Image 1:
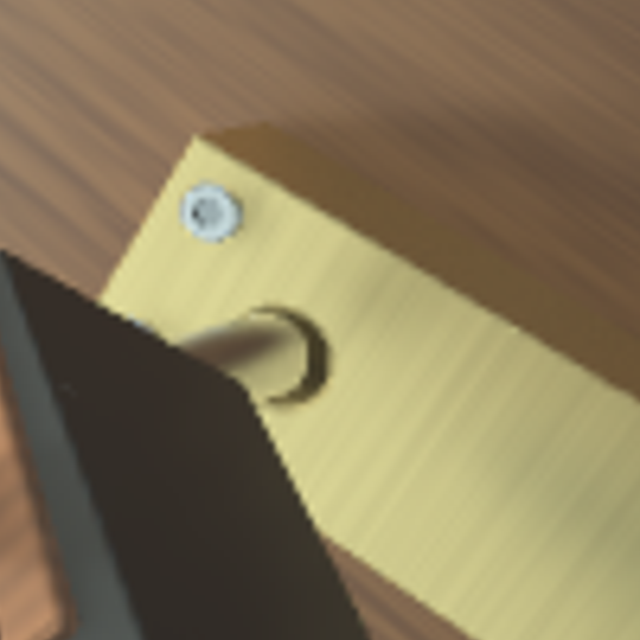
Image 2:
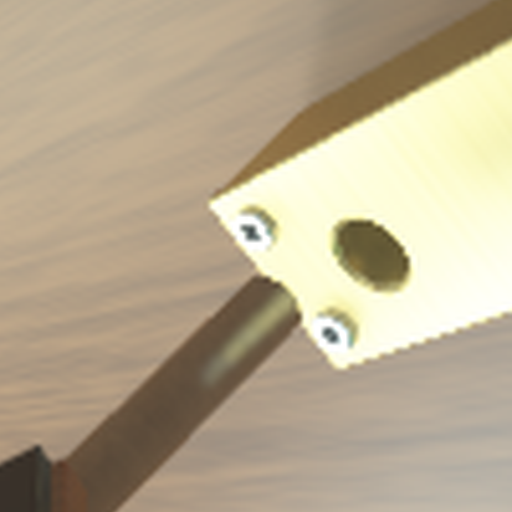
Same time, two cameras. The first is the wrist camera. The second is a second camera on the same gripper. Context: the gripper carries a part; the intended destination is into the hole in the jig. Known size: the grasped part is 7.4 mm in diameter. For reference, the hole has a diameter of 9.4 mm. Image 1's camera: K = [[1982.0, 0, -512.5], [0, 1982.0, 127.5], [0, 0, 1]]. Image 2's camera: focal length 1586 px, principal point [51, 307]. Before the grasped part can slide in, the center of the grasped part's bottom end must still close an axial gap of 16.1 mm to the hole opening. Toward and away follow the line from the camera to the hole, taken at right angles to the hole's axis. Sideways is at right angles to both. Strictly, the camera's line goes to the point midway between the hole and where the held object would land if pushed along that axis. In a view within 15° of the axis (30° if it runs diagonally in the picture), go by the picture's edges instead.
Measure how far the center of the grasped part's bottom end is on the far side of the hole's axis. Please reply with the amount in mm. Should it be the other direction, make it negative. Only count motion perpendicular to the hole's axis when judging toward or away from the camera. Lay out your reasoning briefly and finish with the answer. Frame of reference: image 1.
Image 1: leading end at [268, 353], hole at [278, 359]
Image 2: leading end at [277, 298], hole at [370, 255]
Let g be the gap along the axis, d the offset away from image 1's camera, and s the offset downward in image 1
s ≈ -0.8 mm
In image 1 it looks 0.4 mm out along the axis: 0.34 g + 0.94 d + 0.01 s = 0.4
In image 2 it looks 10.1 mm out along the axis: 0.76 g + 0.47 d - 0.44 s = 10.1
Solving: g = 16.2 mm, d = -5.4 mm
Final answer: -5.4

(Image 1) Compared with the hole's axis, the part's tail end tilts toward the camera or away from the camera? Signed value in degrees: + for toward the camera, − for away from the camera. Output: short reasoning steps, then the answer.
Leading end at [268, 353]
10 mm back along its center line: [228, 366]
If it were straight, that would be at [230, 371]
The difference has a component of 0.3 px away from the camera
At about 11.28 px/mm, that's 0.3 / 11.28 = 0.0 mm
Its tail end leans asin(0.0 / 10) = 0° that way
Final answer: 0
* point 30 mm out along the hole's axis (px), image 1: [164, 412]
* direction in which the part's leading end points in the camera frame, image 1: [0.65, -0.03, 0.76]
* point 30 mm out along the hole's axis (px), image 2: [223, 417]
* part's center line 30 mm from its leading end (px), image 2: [102, 473]
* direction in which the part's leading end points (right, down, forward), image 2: [0.65, -0.58, 0.49]
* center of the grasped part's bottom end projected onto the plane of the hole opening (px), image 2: [354, 216]
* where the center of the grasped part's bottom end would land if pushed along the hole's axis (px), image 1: [323, 328]

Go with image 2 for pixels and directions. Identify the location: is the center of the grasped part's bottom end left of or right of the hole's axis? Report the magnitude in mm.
left, 4.3 mm

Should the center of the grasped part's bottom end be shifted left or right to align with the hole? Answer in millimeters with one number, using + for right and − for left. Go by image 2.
+4.3
